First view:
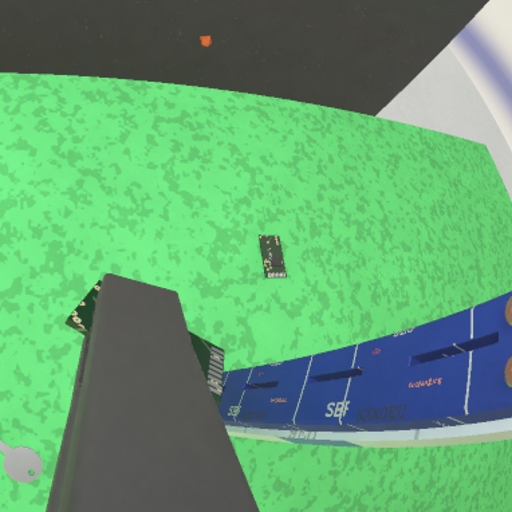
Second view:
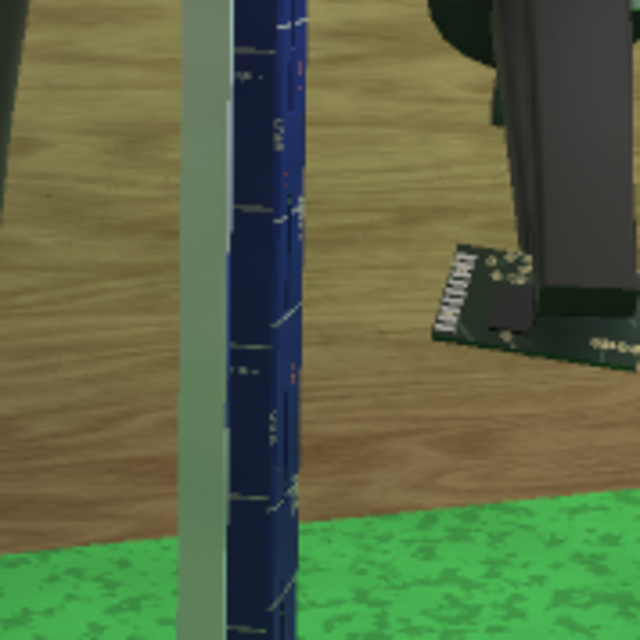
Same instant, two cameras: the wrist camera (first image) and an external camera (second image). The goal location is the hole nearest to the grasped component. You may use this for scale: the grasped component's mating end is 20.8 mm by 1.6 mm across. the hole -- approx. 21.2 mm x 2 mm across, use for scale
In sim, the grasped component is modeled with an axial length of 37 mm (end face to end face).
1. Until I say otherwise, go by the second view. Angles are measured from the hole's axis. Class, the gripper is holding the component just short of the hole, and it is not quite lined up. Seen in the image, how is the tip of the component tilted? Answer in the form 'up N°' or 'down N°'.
up 5°

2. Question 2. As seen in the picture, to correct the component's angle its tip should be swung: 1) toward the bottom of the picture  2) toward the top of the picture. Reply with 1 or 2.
1

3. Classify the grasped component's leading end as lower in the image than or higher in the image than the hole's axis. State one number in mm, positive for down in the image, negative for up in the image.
5.1

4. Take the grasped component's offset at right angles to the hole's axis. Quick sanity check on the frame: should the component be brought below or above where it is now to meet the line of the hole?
Above

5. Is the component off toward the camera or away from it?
away

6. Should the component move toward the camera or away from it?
toward

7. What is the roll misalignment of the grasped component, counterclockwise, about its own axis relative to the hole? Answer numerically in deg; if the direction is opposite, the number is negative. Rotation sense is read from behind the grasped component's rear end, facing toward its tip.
-48

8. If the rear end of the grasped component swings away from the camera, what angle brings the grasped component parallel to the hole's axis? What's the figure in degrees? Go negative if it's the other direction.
3

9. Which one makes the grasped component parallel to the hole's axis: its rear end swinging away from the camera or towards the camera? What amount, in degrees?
away, 3 deg

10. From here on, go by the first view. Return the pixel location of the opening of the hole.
(332, 376)

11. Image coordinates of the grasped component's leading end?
(221, 376)

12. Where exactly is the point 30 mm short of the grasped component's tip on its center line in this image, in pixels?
(109, 315)

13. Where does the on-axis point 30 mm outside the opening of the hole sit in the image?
(237, 330)

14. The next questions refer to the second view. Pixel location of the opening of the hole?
(288, 253)

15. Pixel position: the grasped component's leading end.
(444, 291)

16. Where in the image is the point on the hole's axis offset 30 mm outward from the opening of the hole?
(456, 262)

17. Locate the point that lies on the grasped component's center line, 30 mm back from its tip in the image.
(609, 316)

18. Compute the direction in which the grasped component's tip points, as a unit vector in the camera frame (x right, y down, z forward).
[-0.97, -0.15, 0.20]

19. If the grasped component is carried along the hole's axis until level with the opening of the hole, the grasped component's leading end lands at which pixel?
(299, 282)

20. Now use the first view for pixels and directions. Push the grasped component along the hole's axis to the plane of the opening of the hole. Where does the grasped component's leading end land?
(305, 411)

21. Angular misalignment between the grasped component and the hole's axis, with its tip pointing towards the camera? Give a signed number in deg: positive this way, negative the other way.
6
